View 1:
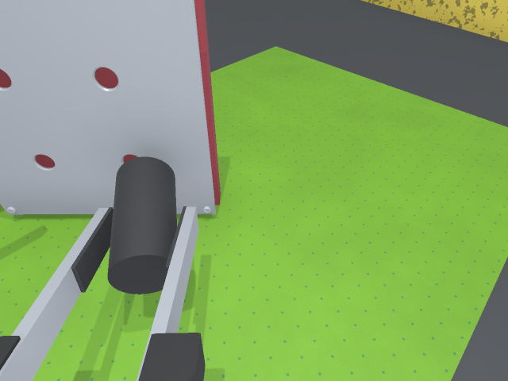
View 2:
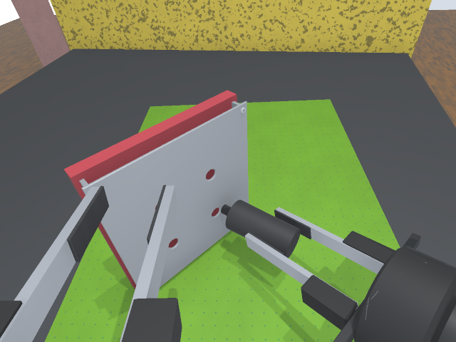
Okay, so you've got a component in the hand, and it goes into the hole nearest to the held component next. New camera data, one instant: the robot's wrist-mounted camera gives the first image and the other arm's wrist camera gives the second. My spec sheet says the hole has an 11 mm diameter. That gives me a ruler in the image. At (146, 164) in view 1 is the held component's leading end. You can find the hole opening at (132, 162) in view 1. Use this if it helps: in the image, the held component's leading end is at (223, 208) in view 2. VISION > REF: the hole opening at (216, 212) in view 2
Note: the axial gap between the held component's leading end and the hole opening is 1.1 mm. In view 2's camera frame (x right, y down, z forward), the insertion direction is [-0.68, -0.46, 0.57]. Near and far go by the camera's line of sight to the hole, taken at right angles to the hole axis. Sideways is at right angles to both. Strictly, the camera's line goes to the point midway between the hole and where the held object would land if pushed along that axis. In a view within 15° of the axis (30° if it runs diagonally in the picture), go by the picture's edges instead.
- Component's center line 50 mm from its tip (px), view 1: (145, 227)
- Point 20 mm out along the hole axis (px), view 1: (122, 185)
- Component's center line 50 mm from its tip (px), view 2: (266, 230)
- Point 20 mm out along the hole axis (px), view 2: (229, 224)
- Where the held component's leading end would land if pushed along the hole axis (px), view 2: (222, 208)
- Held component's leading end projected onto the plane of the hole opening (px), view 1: (147, 163)
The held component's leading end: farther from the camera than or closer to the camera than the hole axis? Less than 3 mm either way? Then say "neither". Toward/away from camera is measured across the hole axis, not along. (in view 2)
Farther
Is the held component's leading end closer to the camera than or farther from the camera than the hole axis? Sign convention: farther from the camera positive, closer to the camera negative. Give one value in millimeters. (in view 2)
4.3
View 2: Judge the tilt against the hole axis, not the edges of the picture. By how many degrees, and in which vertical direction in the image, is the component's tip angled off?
10.9° down
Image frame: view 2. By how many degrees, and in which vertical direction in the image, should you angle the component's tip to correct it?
10.9° up
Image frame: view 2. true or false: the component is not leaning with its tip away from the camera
true
